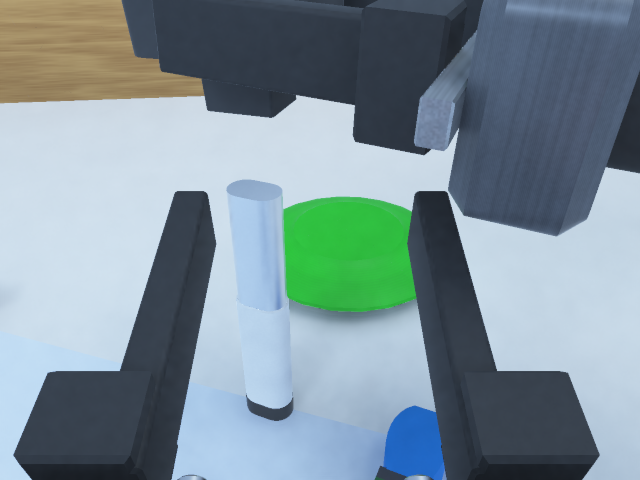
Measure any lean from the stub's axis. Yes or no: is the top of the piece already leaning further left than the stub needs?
yes

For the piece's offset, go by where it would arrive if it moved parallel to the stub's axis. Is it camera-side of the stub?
No.

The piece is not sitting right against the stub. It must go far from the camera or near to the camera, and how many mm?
Near to the camera, by 6 mm.

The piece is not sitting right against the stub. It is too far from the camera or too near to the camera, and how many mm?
Too far from the camera, by 6 mm.

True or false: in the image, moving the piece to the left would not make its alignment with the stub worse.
True
